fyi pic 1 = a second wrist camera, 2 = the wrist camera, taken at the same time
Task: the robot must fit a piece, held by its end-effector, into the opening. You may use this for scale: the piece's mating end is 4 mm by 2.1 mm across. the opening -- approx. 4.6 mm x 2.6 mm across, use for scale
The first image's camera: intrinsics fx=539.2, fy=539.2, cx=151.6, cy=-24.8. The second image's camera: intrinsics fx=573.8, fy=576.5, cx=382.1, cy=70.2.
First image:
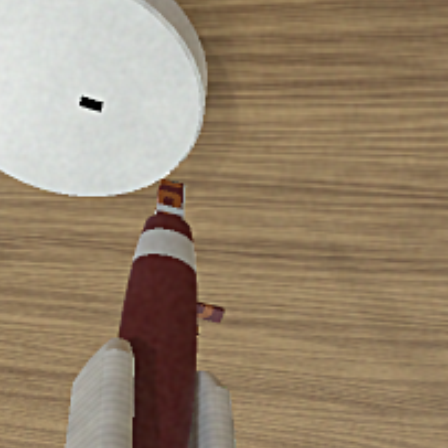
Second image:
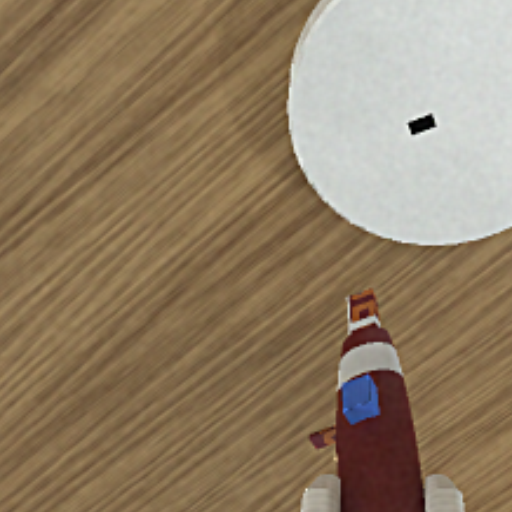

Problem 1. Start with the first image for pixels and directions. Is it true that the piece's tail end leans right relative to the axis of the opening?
yes
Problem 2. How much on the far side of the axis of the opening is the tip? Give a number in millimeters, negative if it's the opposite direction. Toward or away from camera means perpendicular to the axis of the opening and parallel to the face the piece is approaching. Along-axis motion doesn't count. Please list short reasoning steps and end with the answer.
The first image: tip at [172, 185], opening at [91, 104]
The second image: tip at [361, 296], opening at [422, 124]
Let g be the gap along the axis, d the offset away from the first image's camera, and s the offset to the right in the first image
s ≈ 18.1 mm
In the first image it looks 7.1 mm out along the axis: 0.68 g + 0.73 d - 0.08 s = 7.1
In the second image it looks 19.8 mm out along the axis: 0.48 g - 0.88 d - 0.04 s = 19.8
Solving: g = 23.7 mm, d = -10.4 mm
Answer: -10.4
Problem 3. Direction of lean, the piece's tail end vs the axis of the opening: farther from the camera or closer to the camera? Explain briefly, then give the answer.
Tip at [172, 185]
30 mm back along its center line: [152, 396]
If it were straight, that would be at [137, 400]
The difference has a component of 7.5 px closer to the camera
At about 4.85 px/mm, that's 7.5 / 4.85 = 1.5 mm
Its tail end leans asin(1.5 / 30) = 3° that way, so its tip points farther from the camera
Answer: closer
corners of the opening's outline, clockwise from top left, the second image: [407, 123], [431, 114], [436, 126], [412, 135]
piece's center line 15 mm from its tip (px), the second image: [370, 388]
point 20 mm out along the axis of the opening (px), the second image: [448, 184]
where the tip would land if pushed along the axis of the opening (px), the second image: [349, 205]
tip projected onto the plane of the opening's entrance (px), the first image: [187, 91]
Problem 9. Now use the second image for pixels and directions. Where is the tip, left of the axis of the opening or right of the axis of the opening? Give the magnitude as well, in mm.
16.8 mm left
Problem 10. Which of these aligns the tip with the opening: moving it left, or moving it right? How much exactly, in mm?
16.8 mm right
